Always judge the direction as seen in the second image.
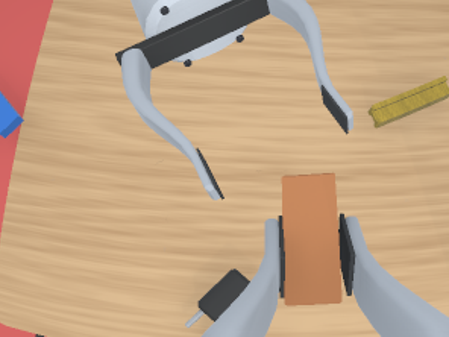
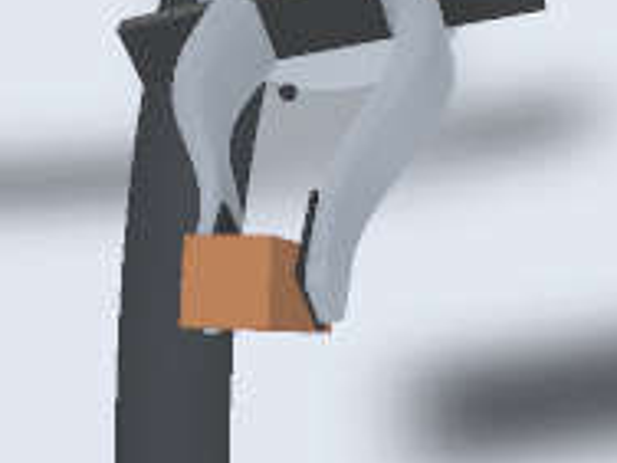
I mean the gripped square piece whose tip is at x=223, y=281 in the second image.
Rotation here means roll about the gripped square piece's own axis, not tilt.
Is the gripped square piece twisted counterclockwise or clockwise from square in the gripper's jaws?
clockwise
